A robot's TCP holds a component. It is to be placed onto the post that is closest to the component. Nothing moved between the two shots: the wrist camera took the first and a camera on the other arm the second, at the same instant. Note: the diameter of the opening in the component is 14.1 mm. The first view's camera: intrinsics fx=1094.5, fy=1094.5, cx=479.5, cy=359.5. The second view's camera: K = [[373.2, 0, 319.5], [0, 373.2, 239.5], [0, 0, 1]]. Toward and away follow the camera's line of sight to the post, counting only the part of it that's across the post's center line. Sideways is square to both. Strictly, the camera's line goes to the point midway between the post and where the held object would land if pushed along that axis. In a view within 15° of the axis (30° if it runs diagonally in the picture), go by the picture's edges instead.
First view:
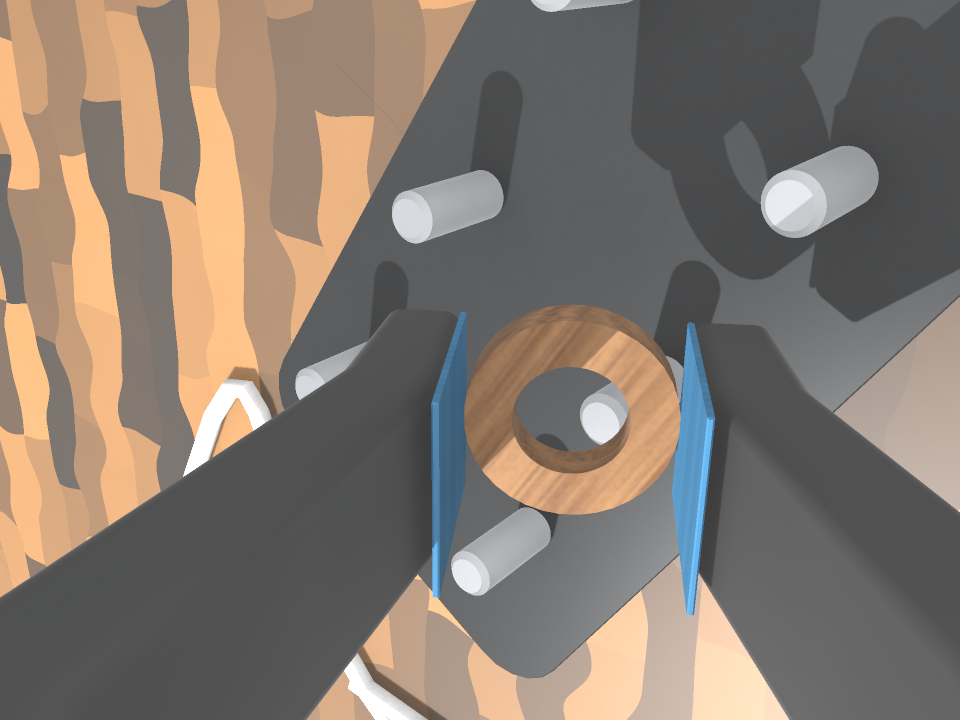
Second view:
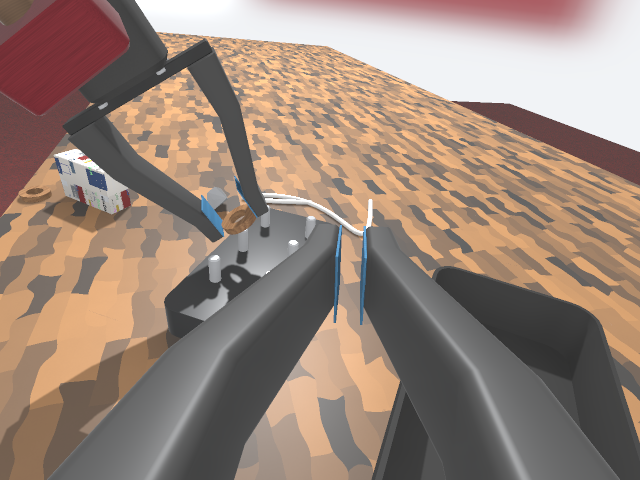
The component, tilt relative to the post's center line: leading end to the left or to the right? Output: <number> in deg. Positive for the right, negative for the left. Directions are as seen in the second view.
+31
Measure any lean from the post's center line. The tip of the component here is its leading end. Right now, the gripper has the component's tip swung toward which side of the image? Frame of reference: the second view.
Right
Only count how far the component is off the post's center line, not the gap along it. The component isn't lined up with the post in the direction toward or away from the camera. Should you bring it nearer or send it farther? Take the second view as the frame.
Farther
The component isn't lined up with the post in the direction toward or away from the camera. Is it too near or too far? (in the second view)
Too near
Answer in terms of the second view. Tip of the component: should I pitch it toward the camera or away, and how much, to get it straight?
Toward, 3°
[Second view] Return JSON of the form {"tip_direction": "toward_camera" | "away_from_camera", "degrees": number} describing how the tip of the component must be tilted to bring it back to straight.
{"tip_direction": "toward_camera", "degrees": 3}
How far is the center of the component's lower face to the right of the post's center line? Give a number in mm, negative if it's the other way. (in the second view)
-0.9
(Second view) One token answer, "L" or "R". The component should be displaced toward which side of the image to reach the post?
R
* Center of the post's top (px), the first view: [600, 422]
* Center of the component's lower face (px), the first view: [572, 401]
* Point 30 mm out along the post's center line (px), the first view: [463, 513]
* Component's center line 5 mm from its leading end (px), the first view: [571, 419]
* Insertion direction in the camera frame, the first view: [0.60, -0.30, 0.74]
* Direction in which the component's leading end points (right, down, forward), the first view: [0.10, -0.40, 0.91]
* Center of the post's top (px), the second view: [242, 228]
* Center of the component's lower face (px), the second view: [241, 222]
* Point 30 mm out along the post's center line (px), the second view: [242, 192]
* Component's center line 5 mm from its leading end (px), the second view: [237, 217]
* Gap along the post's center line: 10.3 mm
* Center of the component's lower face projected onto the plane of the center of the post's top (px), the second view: [241, 234]
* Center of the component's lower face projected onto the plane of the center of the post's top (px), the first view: [614, 375]
